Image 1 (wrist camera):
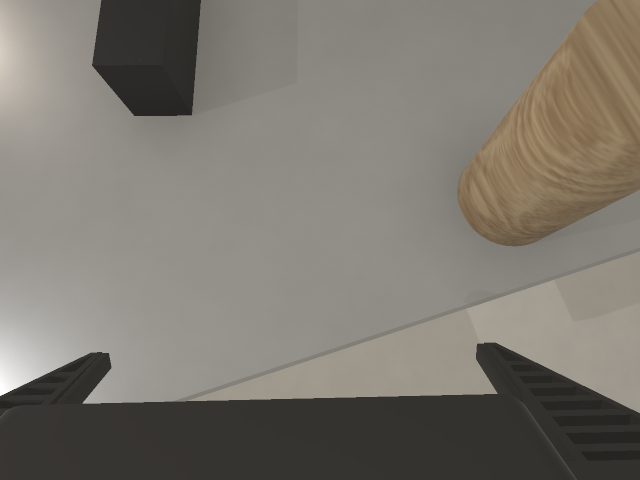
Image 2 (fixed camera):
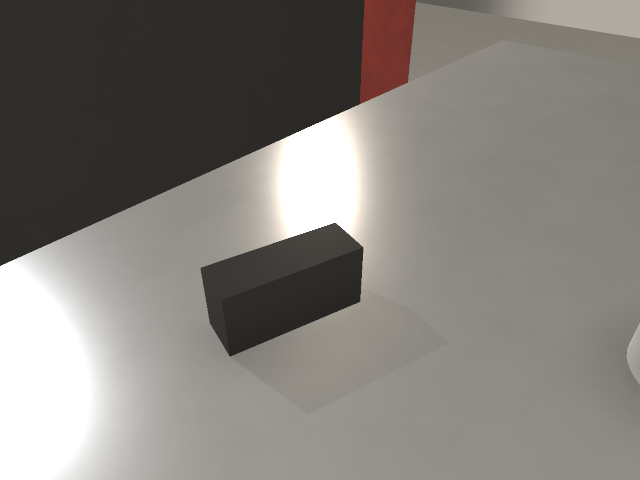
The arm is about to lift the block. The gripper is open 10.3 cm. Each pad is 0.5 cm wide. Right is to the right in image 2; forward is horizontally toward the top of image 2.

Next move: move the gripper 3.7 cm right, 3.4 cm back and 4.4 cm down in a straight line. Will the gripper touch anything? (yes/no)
no
